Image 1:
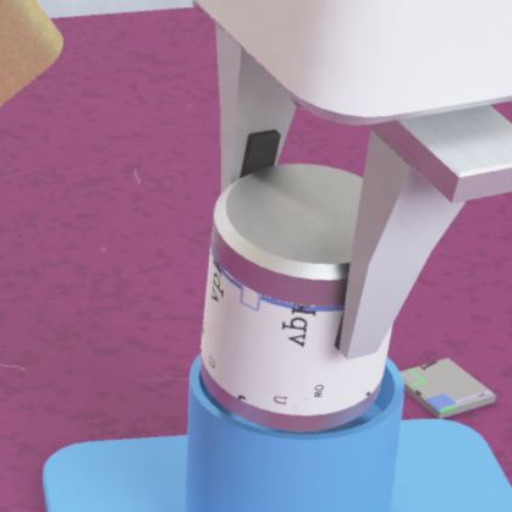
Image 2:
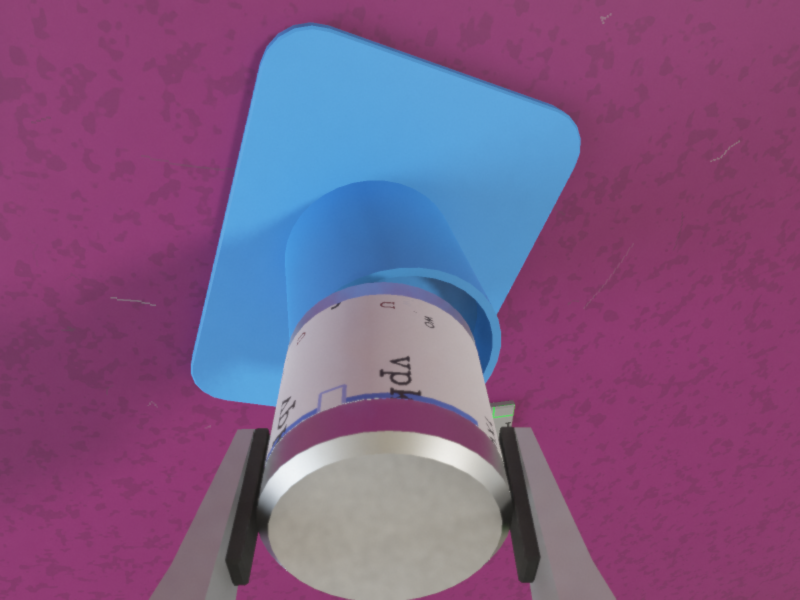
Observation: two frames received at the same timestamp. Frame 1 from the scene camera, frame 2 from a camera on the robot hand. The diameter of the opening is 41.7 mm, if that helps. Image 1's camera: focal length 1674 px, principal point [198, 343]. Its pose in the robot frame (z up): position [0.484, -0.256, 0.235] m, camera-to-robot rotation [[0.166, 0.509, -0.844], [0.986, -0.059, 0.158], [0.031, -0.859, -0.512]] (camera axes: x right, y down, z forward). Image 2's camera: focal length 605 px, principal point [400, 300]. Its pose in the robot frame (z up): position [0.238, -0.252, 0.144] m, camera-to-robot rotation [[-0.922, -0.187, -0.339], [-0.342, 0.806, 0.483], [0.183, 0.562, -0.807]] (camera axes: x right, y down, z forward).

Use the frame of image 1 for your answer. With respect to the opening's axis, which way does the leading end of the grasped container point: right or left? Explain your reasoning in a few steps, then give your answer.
Leading end at [289, 377]
30 mm back along its center line: [305, 261]
If it were straight, that would be at [298, 249]
The difference has a component of 8.2 px right
At about 5.07 px/mm, that's 8.2 / 5.07 = 1.6 mm
Its tail end leans asin(1.6 / 30) = 3° that way, so its leading end points left
=> Left
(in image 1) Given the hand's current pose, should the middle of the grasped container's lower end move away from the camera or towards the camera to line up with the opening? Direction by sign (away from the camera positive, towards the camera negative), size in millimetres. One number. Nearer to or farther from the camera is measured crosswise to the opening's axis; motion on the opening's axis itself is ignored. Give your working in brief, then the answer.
Image 1: leading end at [289, 377], opening at [296, 379]
Image 2: leading end at [382, 356], opening at [398, 358]
Let g be the gap along the axis, d the offset away from image 1's camera, and s the offset to the right in image 1
s ≈ -1.5 mm
In image 1 it looks 0.4 mm out along the axis: 0.85 g + 0.53 d = 0.4
In image 2 it looks -3.1 mm across the axis (right is positive): 0.68 d - 0.73 s = -3.1
Solving: g = 4.3 mm, d = -6.2 mm
=> 6.2
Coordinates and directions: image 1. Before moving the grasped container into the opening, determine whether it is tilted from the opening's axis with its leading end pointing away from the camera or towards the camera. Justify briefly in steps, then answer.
If it were straight, the grasped container would be seen about 58° from end-on
It's seen about 50° from end-on
Its tail end leans 58 - 50 = 8° towards the camera, so its leading end points away from the camera
=> Away
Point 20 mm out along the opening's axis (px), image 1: [302, 297]
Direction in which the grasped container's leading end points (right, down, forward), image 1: [-0.07, 0.77, 0.63]
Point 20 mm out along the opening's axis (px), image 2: [418, 427]
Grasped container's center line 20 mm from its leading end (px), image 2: [383, 427]
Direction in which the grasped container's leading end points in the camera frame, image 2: [-0.04, -0.54, 0.84]
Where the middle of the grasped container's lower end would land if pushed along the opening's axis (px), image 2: [378, 343]
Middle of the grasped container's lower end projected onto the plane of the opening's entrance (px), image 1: [288, 394]
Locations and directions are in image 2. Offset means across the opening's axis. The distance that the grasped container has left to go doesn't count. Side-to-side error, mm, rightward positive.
-3.2 mm
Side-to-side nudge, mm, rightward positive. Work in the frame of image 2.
3.2 mm
